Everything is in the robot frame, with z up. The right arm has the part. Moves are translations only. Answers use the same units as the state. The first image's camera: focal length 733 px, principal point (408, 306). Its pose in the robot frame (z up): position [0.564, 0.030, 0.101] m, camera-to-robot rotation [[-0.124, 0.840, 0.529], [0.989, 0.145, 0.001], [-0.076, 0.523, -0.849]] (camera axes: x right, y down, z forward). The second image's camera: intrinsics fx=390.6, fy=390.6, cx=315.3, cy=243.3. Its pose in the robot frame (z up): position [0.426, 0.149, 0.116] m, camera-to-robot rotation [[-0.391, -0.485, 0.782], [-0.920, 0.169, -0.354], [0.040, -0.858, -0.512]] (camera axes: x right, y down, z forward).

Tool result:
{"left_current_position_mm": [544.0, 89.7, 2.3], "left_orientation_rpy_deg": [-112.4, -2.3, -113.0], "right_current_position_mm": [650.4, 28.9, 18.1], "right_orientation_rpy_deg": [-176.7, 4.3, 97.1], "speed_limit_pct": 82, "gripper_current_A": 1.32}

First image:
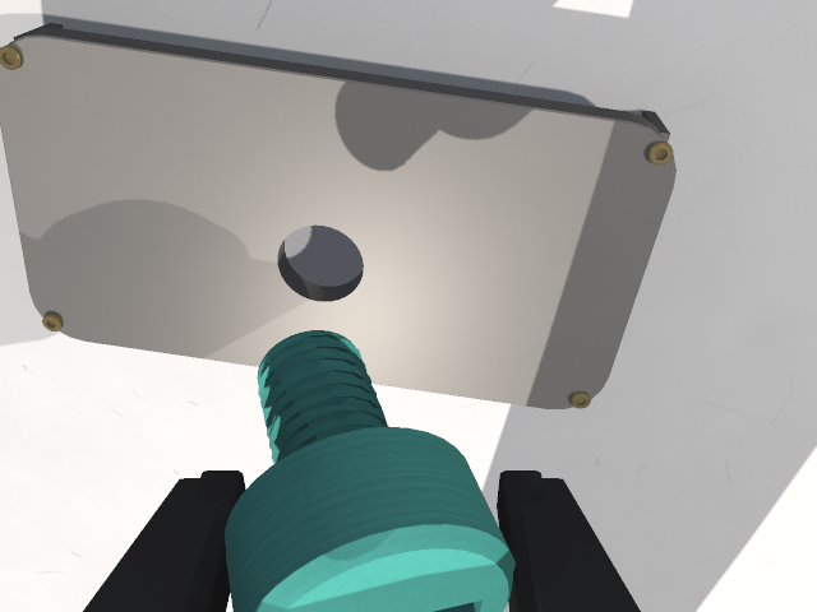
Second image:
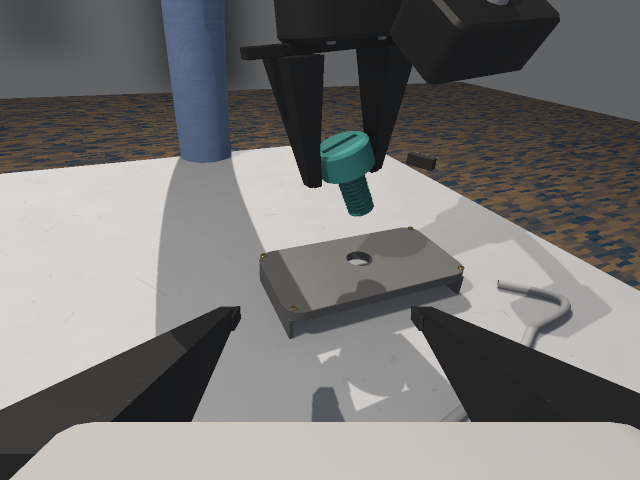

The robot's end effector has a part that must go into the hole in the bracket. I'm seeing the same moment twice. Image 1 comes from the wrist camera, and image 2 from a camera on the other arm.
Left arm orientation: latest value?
[-112.4, -2.3, -113.0]
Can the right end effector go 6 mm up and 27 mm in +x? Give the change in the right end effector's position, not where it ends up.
[27.0, 0.0, 6.0]
